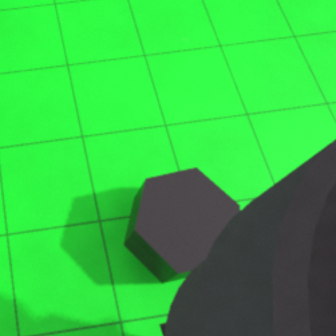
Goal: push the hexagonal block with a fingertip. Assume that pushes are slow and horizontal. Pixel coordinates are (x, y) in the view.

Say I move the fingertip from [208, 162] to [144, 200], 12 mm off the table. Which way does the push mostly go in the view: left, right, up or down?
left

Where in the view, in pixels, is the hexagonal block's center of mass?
[179, 226]

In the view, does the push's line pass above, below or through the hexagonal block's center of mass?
Above it

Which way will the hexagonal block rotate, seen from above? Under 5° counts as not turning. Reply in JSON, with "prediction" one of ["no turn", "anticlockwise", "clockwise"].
{"prediction": "anticlockwise"}
